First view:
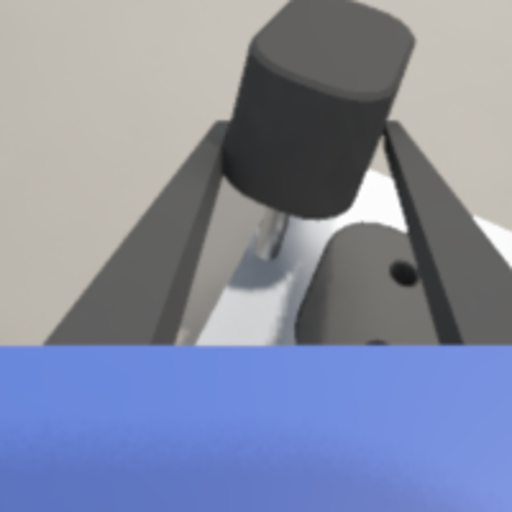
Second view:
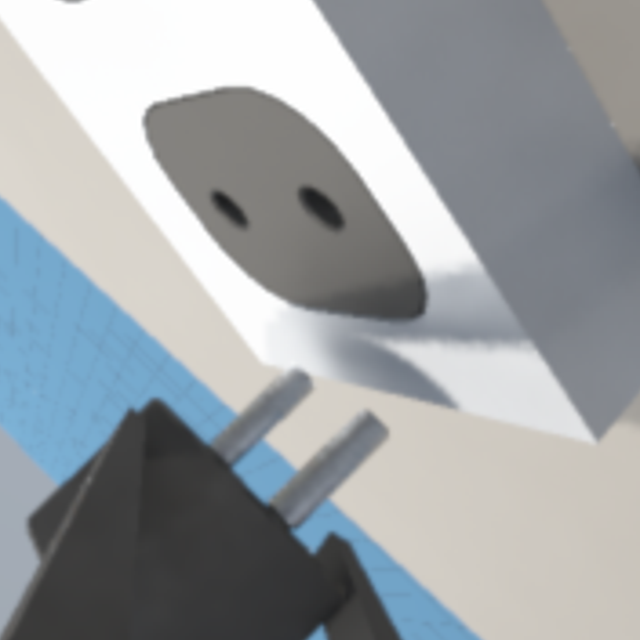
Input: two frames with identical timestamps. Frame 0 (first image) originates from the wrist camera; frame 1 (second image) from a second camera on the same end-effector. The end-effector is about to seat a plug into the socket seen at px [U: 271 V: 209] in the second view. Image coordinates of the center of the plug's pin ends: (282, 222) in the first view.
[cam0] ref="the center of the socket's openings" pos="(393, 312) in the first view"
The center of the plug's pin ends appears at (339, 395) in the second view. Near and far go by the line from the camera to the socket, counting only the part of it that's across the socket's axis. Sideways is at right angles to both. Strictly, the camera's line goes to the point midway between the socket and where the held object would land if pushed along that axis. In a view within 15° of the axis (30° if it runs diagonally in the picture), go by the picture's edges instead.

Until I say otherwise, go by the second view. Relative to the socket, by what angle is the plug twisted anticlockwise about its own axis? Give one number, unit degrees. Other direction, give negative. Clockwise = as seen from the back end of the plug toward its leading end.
0
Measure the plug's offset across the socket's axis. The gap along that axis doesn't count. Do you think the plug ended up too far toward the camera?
No
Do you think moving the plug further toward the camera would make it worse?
No
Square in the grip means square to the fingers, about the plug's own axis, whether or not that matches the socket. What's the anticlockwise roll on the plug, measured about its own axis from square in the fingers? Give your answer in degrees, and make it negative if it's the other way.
-16
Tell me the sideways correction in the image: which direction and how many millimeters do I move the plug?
Left, 20.1 mm
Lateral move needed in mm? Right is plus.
-20.1 mm
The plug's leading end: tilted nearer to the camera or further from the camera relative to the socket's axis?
nearer
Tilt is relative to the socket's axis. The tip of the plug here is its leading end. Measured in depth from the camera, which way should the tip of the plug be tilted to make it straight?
Away from the camera
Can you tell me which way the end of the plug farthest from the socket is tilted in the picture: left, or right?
Left
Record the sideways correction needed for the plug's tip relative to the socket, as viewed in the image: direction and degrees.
Left, 2°
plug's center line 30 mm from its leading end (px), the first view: (326, 81)
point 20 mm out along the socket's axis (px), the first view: (434, 245)
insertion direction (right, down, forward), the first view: [-0.26, 0.73, 0.64]
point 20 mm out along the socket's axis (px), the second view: (143, 333)
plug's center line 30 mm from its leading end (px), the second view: (155, 574)
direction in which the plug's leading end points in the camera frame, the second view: [0.72, -0.68, 0.09]
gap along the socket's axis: 4.9 mm
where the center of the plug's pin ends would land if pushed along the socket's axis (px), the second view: (365, 367)
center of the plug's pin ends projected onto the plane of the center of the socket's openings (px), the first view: (276, 239)
